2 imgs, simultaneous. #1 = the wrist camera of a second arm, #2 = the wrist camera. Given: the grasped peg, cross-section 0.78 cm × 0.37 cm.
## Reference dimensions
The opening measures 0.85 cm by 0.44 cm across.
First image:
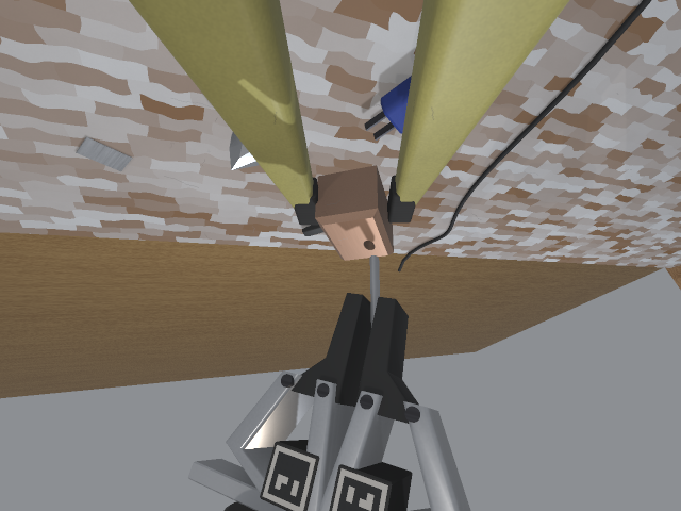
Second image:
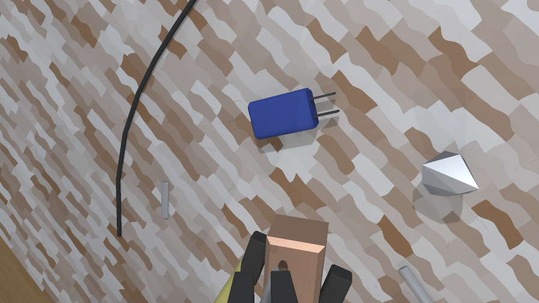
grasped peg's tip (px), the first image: [374, 257]
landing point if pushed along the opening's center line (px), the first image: [374, 245]
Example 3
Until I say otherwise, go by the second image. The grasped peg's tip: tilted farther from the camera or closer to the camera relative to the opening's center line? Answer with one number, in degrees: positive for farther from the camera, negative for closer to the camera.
10
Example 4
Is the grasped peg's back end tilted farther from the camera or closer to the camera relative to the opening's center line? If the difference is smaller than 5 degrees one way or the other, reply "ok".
closer
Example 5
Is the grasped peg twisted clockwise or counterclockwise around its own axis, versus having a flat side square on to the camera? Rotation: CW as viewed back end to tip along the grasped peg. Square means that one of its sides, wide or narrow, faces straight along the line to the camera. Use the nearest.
counterclockwise
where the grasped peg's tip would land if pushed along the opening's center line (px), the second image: [278, 266]
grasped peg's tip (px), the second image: [275, 275]
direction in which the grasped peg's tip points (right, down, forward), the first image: [0.00, -0.95, 0.31]
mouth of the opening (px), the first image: [369, 245]
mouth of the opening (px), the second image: [282, 269]
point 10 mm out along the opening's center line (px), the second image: [278, 283]
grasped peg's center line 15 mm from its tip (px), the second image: [269, 292]
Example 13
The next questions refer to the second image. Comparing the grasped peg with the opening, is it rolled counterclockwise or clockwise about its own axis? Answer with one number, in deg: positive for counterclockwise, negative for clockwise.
-2
